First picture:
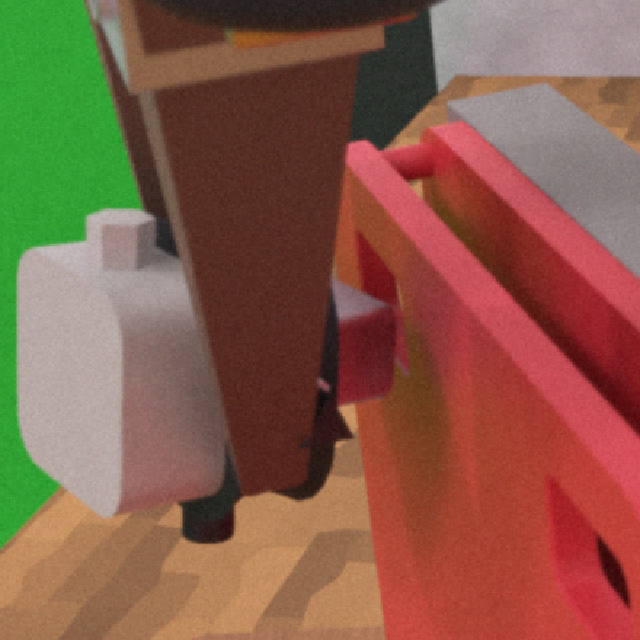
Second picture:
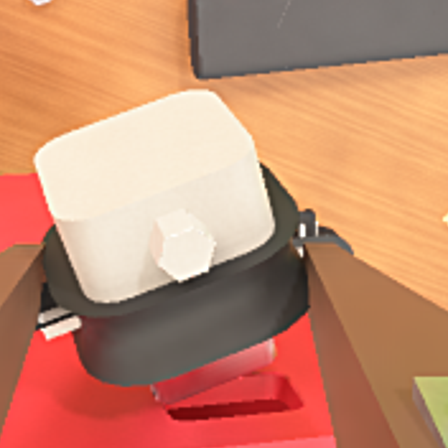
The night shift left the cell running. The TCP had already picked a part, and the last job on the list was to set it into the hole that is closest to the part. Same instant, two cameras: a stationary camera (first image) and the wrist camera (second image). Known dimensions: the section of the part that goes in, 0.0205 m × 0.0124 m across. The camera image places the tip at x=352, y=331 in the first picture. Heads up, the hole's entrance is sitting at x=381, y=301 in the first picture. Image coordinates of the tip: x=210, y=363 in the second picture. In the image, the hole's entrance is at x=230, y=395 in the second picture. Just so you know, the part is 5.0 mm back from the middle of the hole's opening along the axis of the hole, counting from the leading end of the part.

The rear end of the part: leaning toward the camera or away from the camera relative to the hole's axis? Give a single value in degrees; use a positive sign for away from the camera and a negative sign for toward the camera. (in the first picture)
-21

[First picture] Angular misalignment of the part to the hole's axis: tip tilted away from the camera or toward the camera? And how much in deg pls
away, 21°

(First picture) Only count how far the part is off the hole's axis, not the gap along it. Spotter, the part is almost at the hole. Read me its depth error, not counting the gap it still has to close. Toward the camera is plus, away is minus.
+1.8 mm

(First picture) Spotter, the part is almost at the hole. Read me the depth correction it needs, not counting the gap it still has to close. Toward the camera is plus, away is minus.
-1.8 mm

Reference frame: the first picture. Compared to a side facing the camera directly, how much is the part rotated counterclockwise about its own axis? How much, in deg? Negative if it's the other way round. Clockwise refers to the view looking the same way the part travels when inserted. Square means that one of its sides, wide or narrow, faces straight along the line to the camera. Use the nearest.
-22

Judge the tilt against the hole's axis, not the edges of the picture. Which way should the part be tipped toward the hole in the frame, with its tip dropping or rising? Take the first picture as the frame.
rising

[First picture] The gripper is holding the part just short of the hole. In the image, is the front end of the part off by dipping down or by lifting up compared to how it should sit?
down

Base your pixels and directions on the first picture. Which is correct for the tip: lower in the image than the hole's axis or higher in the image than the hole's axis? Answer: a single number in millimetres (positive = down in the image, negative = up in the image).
3.1

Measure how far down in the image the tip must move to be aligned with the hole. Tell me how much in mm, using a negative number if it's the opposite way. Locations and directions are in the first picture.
-3.1

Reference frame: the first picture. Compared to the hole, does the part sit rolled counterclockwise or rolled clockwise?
counterclockwise

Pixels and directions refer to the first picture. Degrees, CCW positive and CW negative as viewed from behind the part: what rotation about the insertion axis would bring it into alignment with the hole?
-2°

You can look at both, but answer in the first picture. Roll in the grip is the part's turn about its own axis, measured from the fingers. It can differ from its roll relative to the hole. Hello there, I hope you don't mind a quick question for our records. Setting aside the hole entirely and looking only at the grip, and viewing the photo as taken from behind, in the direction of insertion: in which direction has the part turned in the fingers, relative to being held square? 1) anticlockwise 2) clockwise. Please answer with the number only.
1

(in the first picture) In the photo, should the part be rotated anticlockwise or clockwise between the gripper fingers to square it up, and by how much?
It should be rotated 16° clockwise between the fingers.
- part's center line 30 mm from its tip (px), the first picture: x=143, y=367
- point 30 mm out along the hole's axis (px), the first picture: x=155, y=351
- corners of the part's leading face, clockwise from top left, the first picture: x=314, y=268, x=397, y=309, x=392, y=398, x=311, y=352
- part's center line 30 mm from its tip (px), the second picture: x=158, y=208
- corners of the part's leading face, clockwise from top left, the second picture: x=145, y=364, x=254, y=321, x=278, y=361, x=162, y=408
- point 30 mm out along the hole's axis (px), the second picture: x=232, y=216
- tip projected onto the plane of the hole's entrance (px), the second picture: x=210, y=391
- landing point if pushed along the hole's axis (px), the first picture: x=389, y=323
